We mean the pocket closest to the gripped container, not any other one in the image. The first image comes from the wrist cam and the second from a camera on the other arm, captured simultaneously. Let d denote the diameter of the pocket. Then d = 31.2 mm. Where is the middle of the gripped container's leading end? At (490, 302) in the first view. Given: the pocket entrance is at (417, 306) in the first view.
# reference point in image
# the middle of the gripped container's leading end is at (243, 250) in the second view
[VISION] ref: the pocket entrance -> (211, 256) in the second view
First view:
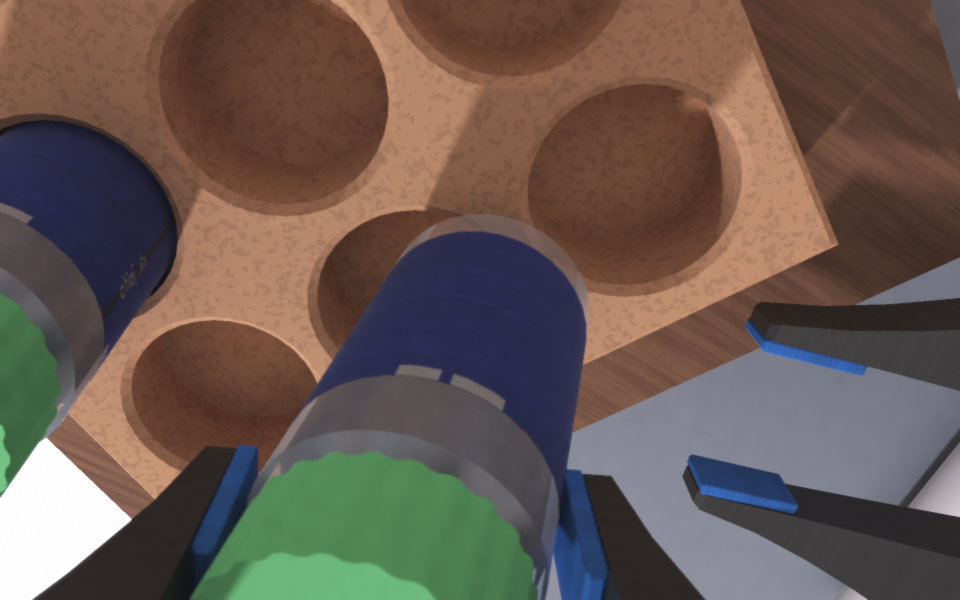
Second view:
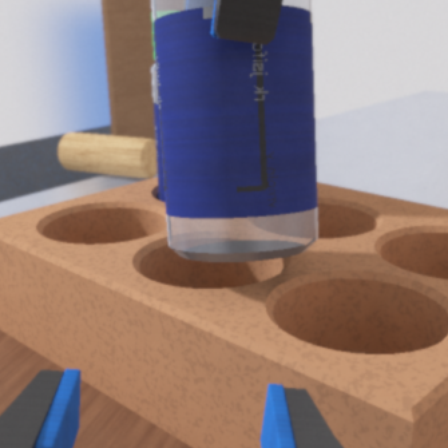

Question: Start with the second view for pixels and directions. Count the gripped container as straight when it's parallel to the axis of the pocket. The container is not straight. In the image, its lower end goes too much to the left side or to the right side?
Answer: right
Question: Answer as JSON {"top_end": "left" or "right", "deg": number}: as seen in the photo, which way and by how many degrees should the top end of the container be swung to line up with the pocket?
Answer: {"top_end": "right", "deg": 2}
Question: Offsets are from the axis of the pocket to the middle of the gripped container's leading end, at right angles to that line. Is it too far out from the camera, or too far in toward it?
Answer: Too far in toward the camera, 10 mm.
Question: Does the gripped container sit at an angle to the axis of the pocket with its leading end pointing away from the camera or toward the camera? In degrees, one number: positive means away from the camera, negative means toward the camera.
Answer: -11
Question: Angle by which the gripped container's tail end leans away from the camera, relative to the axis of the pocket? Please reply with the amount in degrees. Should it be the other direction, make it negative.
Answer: 11
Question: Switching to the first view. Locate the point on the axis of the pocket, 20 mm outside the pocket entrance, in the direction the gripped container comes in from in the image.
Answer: (409, 380)
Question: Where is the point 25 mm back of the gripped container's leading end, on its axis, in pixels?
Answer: (454, 396)
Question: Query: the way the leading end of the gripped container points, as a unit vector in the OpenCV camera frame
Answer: [0.19, -0.46, 0.87]
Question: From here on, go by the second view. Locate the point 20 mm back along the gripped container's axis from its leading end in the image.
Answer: (238, 147)
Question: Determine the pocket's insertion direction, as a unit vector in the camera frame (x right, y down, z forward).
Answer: [0.01, 0.93, 0.37]
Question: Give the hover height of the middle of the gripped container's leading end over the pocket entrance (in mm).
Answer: 5 mm
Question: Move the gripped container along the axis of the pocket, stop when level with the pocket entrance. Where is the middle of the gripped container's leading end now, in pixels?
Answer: (243, 273)
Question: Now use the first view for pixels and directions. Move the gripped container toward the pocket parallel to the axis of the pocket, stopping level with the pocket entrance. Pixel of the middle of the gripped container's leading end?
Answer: (489, 286)
